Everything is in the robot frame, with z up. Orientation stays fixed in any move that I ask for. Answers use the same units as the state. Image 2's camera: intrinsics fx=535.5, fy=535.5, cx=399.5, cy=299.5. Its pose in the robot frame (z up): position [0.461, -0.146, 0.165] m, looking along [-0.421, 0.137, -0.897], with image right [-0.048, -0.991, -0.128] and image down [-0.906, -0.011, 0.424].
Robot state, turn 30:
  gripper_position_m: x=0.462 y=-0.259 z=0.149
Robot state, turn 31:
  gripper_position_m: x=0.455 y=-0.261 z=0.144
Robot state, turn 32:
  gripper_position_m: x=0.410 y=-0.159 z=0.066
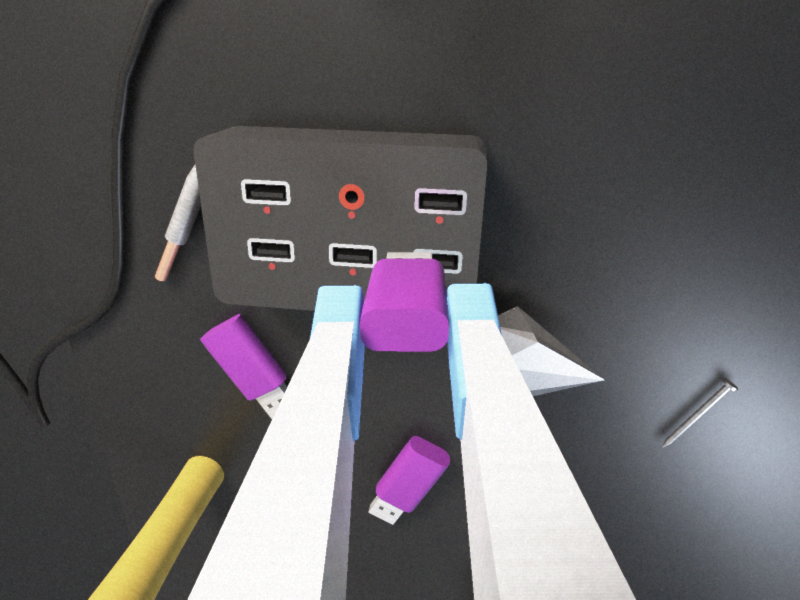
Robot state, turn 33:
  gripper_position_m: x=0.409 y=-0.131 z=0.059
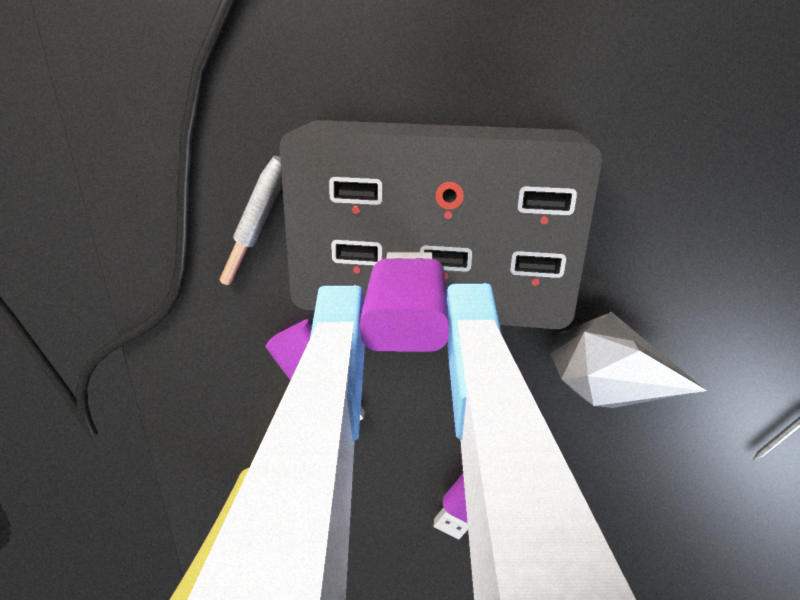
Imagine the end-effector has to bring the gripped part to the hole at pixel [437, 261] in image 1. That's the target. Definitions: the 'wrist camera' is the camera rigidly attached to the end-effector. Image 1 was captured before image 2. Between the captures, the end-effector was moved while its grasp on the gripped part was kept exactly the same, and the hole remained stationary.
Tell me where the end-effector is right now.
x=0.409 y=-0.131 z=0.059

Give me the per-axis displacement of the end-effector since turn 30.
x=-0.053 y=0.128 z=-0.090

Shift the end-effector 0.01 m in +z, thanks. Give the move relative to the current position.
x=0.000 y=0.000 z=0.010
